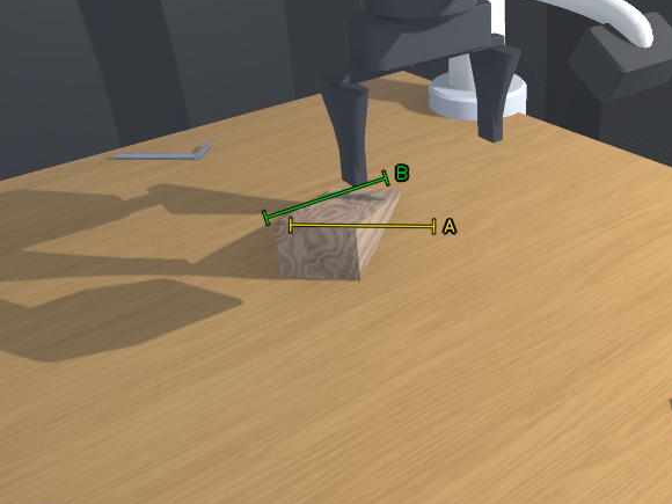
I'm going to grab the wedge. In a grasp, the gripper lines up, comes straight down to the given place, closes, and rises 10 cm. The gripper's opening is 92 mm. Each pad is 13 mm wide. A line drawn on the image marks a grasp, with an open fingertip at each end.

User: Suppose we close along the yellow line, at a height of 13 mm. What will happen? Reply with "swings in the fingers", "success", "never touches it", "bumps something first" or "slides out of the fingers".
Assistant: success
